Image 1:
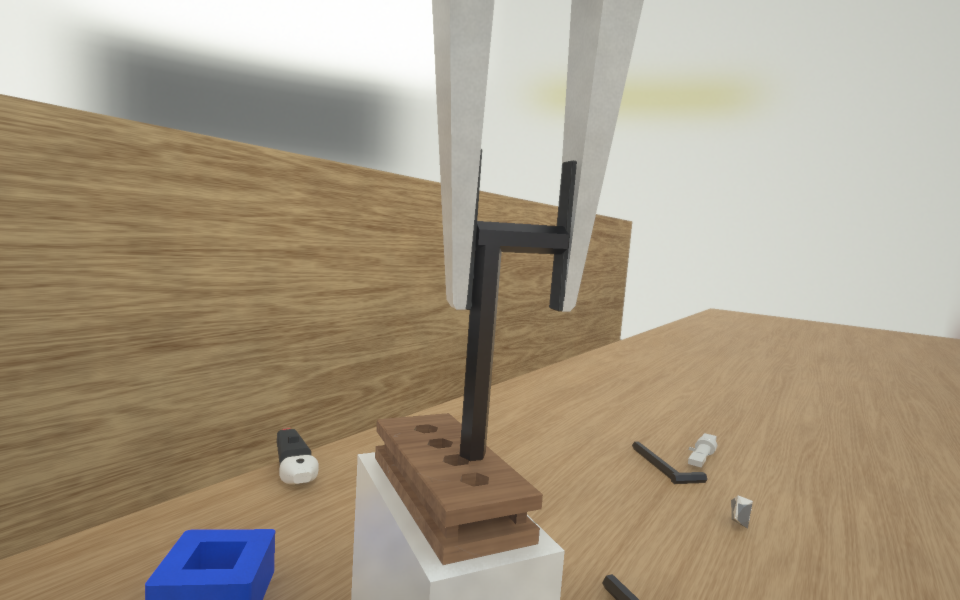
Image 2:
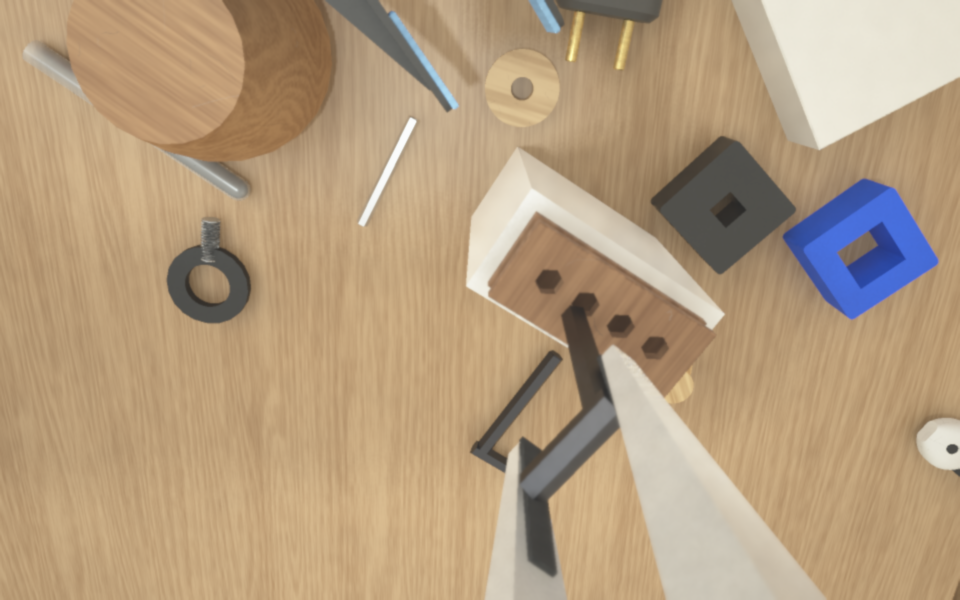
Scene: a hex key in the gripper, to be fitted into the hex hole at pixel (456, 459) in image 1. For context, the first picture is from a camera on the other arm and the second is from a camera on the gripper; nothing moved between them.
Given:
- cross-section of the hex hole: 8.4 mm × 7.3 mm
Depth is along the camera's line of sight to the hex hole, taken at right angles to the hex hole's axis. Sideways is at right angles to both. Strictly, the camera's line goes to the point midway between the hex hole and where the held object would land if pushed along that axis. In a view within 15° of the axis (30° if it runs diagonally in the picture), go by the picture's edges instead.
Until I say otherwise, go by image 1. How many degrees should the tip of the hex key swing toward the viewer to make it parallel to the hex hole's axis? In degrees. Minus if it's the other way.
4
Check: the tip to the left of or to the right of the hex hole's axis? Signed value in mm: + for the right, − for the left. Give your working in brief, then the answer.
Tip at (472, 455), hex hole at (456, 459)
Gap along the axis ≈ 1.0 mm
Pushed straight in, it lands at (472, 459)
Its miss has a component of 16.0 px to the right
Scale that way ≈ 3.52 px/mm
Offset = 16.0 / 3.52 = 4.5 mm
=> 4.5
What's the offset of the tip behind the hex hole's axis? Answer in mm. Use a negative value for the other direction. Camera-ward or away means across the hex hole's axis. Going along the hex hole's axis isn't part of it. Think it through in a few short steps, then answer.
Image 1: tip at (472, 455), hex hole at (456, 459)
Image 2: tip at (574, 316), hex hole at (585, 304)
Let g be the gap along the axis, d the offset away from image 1's camera, and s the offset to the right in image 1
s ≈ 4.5 mm
In image 1 it looks 1.4 mm out along the axis: 0.92 g + 0.4 d - 0.01 s = 1.4
In image 2 it looks 2.1 mm out along the axis: 0.38 g + 0.91 d + 0.15 s = 2.1
Solving: g = 1.1 mm, d = 1.1 mm
=> 1.1
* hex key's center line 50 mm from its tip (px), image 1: (485, 282)
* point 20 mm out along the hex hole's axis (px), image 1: (460, 391)
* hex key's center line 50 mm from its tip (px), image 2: (595, 390)
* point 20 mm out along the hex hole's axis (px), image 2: (596, 331)
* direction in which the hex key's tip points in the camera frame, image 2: [0.04, -0.30, 0.95]
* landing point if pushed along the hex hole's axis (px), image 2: (573, 315)
